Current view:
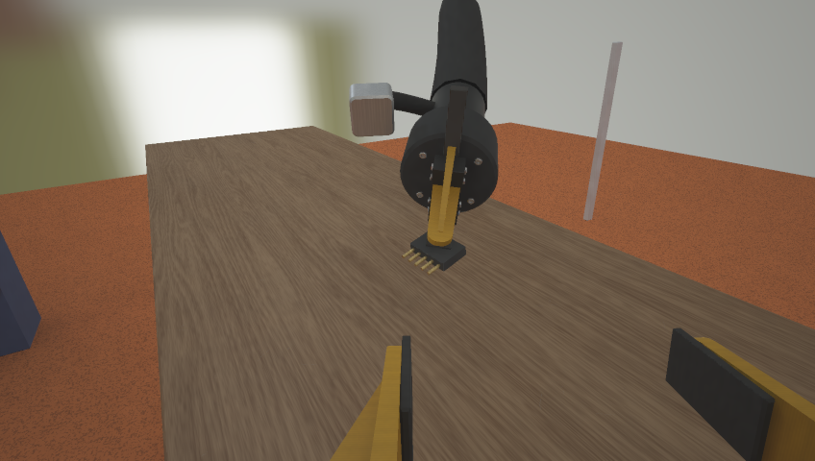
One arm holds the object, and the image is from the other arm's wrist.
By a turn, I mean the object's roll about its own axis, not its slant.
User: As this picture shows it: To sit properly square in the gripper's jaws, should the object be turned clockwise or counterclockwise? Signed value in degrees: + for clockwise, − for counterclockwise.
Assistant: 9.5
